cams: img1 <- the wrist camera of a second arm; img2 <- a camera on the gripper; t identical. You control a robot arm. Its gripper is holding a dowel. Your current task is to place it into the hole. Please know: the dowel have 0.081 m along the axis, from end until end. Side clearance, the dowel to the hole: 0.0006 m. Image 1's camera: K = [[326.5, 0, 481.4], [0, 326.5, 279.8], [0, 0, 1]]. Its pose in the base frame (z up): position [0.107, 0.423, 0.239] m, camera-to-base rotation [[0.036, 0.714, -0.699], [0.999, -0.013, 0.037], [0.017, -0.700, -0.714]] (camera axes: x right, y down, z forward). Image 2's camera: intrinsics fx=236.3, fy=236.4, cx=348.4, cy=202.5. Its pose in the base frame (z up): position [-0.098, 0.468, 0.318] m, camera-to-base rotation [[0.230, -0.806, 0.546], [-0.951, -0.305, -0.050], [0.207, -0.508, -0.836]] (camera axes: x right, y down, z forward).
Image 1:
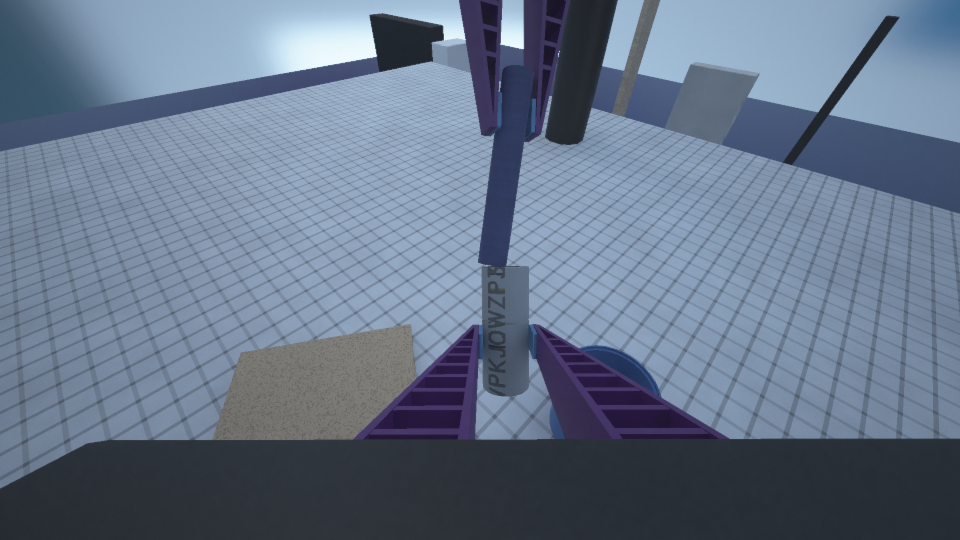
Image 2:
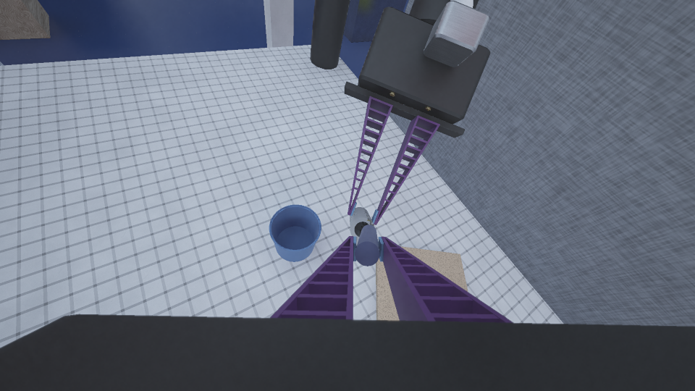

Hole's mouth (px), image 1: (505, 266)
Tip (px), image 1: (492, 264)
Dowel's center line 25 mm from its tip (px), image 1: (499, 208)
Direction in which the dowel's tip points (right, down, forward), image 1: [-0.13, 0.98, 0.16]
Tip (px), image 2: (369, 232)
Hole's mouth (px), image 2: (362, 229)
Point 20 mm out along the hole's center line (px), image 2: (364, 236)
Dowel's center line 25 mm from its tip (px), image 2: (368, 236)
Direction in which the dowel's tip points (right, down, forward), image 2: [0.10, -0.02, 1.00]
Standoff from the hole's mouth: 1.2 mm
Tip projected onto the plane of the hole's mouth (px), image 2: (368, 231)
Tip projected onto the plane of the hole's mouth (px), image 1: (492, 266)
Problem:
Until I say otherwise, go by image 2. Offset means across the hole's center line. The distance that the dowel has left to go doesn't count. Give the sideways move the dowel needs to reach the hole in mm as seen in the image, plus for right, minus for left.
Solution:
-4.8 mm
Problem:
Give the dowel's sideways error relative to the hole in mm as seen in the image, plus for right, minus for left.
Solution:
+4.8 mm
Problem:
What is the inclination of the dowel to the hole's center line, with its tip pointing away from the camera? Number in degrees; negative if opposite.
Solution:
8.8
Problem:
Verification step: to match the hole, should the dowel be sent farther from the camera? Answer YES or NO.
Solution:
NO
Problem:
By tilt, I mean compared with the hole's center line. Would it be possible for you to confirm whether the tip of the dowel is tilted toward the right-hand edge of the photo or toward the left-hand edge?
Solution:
It is tilted toward the right-hand edge.
